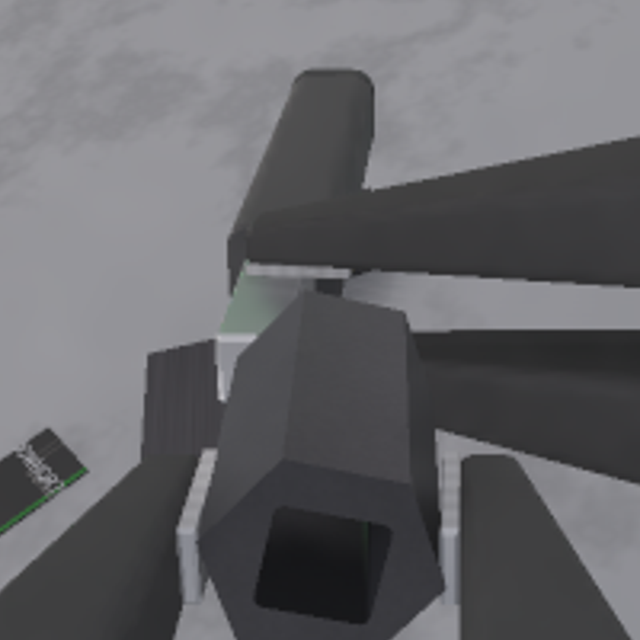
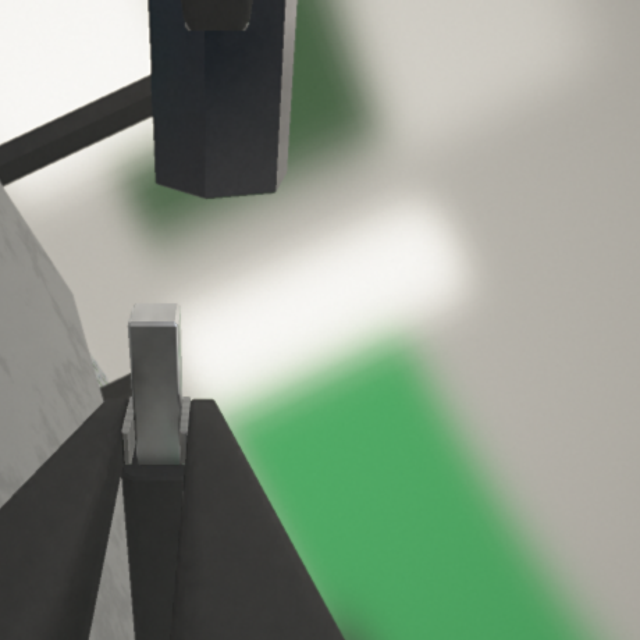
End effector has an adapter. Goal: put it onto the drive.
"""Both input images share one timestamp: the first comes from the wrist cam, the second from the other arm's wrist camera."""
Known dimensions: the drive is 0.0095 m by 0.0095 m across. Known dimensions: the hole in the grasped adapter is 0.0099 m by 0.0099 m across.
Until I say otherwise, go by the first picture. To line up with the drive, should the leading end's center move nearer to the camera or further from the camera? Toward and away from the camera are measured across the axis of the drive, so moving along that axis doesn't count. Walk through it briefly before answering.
The first picture: leading end at (336, 377), drive at (254, 371)
The second picture: leading end at (222, 179), drive at (154, 312)
Let g be the gap along the axis, d the offset away from the first picture's camera, and s the offset to the right in the first picture
s ≈ 9.2 mm
In the first picture it looks -1.9 mm out along the axis: 0.44 g + 0.9 d - 0.05 s = -1.9
In the second picture it looks 19.8 mm out along the axis: 0.91 g + 0.15 d - 0.39 s = 19.8
Solving: g = 28.2 mm, d = -15.4 mm
Final answer: further

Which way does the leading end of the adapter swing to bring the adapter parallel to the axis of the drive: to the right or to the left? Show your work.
Leading end at (336, 377)
30 mm back along its center line: (325, 524)
If it were straight, that would be at (309, 525)
The difference has a component of 15.9 px to the right
At about 11.59 px/mm, that's 15.9 / 11.59 = 1.4 mm
Its back end leans asin(1.4 / 30) = 3° that way, so its leading end points to the left
Final answer: right

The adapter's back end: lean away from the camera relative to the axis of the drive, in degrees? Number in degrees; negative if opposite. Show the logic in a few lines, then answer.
If it were straight, the adapter would be seen about 26° from end-on
It's seen about 25° from end-on
Its back end leans 26 - 25 = 1° nearer to the camera, so its leading end points further from the camera
Final answer: -1

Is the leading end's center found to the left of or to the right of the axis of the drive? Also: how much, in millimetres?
9.2 mm right

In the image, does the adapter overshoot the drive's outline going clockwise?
Yes.

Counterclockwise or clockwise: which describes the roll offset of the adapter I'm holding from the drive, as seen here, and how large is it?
Clockwise, 14°.
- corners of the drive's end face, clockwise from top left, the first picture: (219, 342), (285, 342), (287, 401), (223, 400)
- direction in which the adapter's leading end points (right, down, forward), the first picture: [-0.07, -0.39, 0.92]
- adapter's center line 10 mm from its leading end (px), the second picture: (223, 111)
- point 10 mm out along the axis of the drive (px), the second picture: (152, 262)
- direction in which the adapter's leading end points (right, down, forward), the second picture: [0.00, 0.87, 0.49]
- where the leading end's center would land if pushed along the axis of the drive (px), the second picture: (221, 343)
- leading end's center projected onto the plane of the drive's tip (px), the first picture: (353, 278)
